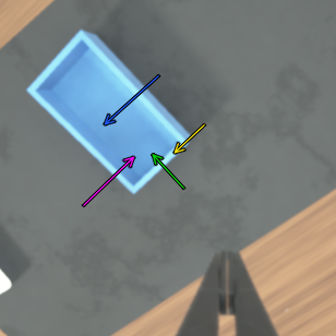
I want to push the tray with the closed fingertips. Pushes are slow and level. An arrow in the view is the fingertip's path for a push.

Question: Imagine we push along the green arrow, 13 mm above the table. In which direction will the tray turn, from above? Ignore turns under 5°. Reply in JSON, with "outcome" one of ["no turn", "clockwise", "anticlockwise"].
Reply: {"outcome": "no turn"}
